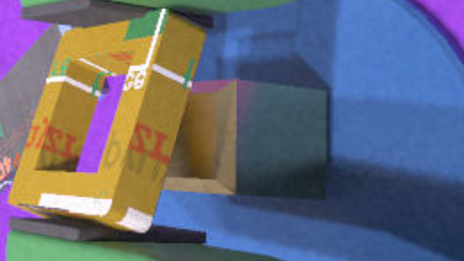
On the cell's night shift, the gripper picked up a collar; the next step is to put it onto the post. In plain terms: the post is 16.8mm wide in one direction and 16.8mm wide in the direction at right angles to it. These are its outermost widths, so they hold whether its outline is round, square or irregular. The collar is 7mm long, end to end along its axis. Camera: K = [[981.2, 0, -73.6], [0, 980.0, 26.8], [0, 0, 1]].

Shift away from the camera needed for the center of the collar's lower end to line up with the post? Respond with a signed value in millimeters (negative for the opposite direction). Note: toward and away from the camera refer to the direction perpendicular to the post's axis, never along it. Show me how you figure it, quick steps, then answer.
Leading end at [120, 129], post at [184, 135]
Gap along the axis ≈ 12.0 mm
Pushed straight on, it lands at [182, 135]
Its miss has a component of 2.1 px away from the camera
Scale that way ≈ 4.68 px/mm
Offset = 2.1 / 4.68 = 0.4 mm
=> -0.4
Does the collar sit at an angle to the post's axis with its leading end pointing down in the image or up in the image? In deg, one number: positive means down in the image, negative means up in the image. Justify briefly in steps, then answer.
Leading end at [120, 129]
10 mm back along its center line: [63, 104]
If it were straight, that would be at [65, 124]
The difference has a component of 20.5 px up in the image
At about 7.04 px/mm, that's 20.5 / 7.04 = 2.9 mm
Its rear end leans asin(2.9 / 10) = 17° that way, so its leading end points down in the image
=> 17
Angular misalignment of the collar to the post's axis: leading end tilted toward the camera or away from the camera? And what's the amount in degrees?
9 degrees toward
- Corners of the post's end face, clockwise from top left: [156, 95], [216, 91], [214, 179], [154, 176]
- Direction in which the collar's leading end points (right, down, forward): [0.87, 0.40, 0.29]
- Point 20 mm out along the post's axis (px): [78, 125]
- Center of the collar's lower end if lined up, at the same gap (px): [122, 129]
